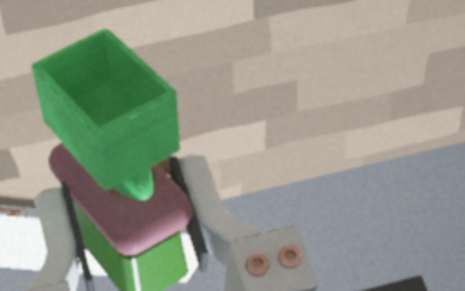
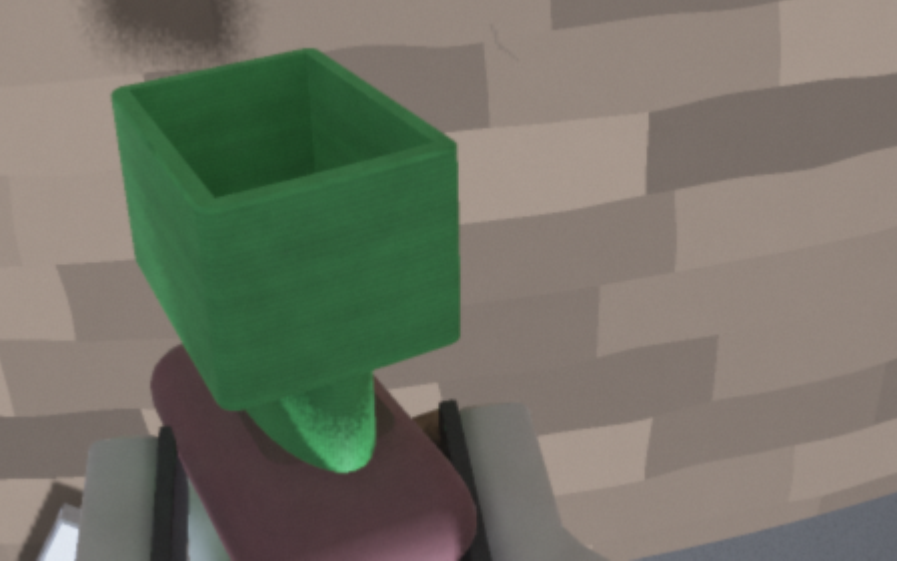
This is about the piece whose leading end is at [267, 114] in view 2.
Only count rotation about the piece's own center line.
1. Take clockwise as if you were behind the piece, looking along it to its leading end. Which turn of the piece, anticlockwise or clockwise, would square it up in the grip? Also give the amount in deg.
19° anticlockwise

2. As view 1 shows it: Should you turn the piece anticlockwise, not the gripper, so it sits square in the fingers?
No

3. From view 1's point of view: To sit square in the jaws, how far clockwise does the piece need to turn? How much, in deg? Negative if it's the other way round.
19
